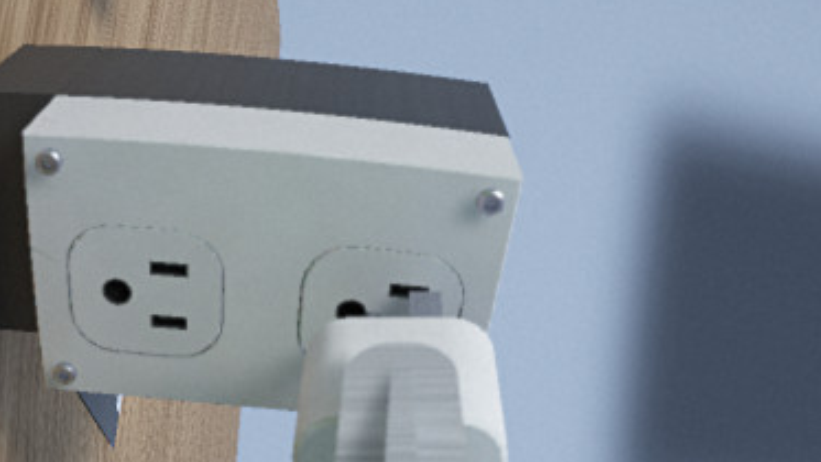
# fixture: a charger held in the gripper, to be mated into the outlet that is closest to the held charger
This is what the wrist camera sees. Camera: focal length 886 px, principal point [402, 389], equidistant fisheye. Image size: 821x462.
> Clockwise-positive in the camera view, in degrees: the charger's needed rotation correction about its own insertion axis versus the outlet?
8°

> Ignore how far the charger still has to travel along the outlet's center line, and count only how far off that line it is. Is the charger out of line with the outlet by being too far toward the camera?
No

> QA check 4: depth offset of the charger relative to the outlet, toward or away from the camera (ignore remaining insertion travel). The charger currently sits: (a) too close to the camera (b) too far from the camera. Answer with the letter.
b

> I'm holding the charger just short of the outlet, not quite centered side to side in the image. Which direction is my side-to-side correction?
Leftward.

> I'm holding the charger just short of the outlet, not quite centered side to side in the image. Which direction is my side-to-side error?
Rightward.

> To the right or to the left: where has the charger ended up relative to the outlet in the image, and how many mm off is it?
To the right, 4.1 mm
